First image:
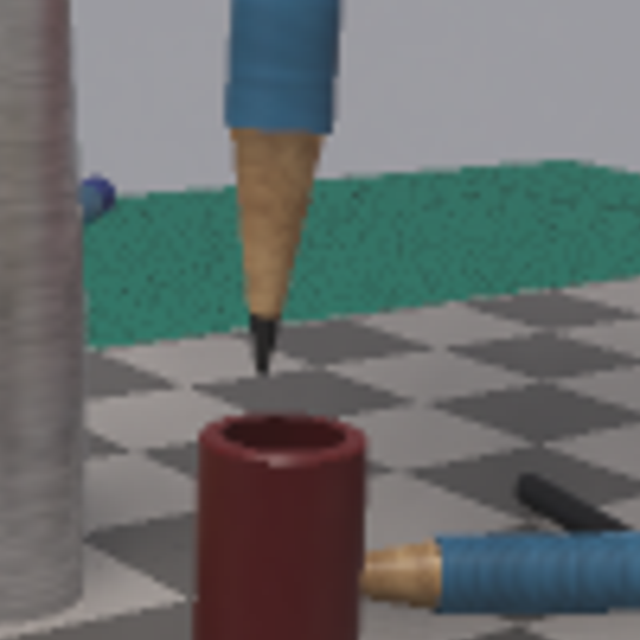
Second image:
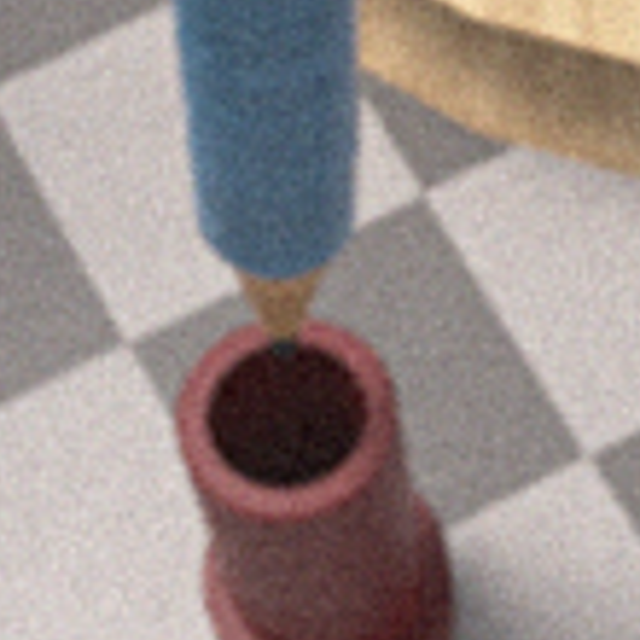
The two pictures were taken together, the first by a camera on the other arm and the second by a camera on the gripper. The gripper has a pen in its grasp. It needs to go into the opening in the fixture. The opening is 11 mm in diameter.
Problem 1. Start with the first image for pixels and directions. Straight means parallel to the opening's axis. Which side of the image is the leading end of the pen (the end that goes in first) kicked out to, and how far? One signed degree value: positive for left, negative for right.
2°

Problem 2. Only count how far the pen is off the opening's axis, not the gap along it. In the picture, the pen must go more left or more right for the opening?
More right

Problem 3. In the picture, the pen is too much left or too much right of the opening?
Too much left

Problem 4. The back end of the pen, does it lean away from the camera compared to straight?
Yes

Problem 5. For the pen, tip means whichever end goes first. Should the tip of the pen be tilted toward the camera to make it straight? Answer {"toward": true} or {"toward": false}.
{"toward": false}
